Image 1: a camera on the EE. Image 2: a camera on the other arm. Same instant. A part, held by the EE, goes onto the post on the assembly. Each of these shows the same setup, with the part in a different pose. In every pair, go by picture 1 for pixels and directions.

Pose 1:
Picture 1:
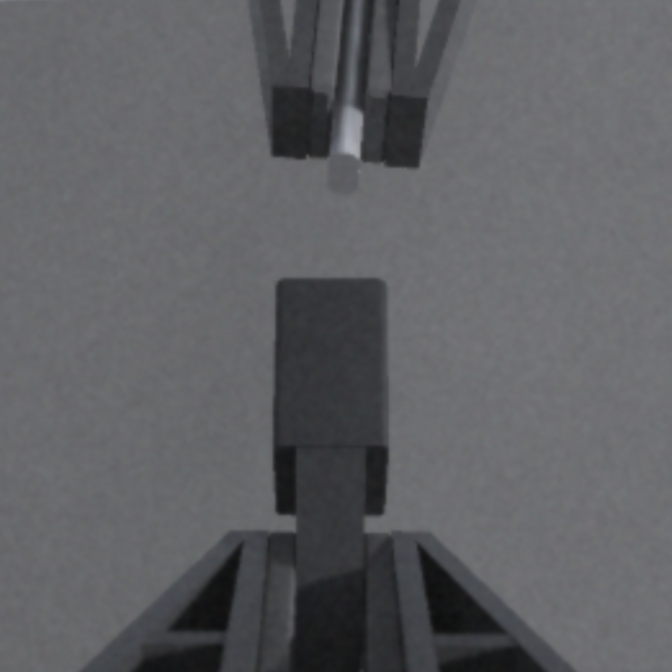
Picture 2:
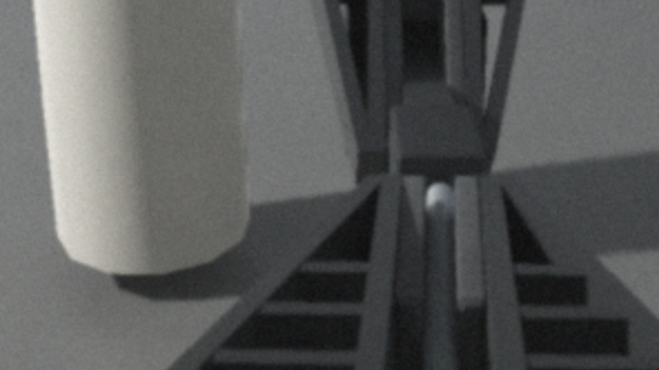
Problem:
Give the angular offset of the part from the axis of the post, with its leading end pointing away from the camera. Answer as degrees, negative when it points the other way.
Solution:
3

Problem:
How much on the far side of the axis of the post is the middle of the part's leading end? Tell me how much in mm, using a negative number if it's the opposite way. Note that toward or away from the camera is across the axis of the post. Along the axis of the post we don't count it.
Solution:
4.2
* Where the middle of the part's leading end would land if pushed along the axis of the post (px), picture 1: (342, 199)
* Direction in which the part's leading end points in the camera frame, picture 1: [0.01, -0.85, 0.53]

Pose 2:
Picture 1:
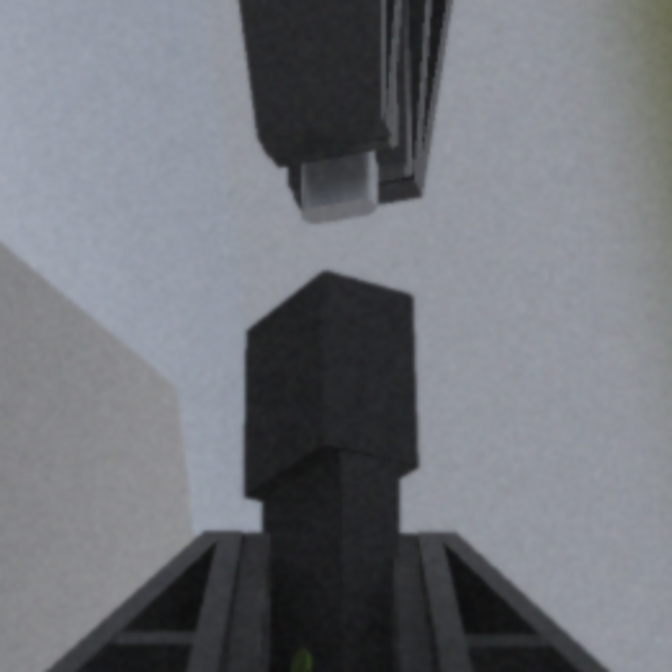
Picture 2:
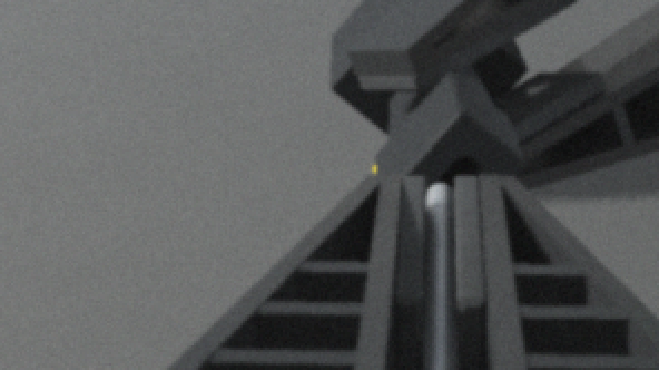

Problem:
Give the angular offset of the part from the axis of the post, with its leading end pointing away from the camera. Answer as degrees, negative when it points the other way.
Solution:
-4

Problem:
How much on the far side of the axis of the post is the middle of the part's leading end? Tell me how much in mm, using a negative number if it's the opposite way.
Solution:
-0.9
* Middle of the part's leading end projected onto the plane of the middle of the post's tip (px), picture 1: (328, 205)
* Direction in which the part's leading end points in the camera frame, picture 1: [0.00, -0.88, 0.48]

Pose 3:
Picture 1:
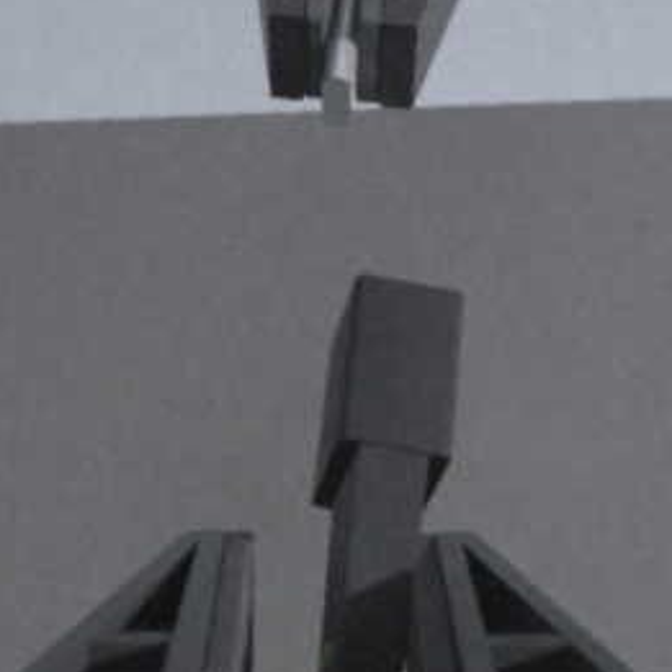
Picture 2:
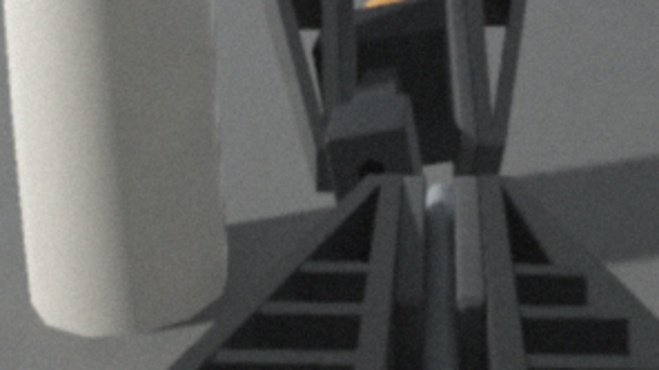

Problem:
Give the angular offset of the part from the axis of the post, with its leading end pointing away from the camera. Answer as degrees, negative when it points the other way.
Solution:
-4

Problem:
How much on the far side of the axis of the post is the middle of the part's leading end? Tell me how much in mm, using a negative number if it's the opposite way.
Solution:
4.1
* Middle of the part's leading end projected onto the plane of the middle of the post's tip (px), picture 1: (413, 141)
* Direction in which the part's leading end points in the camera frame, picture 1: [0.11, -0.84, 0.53]
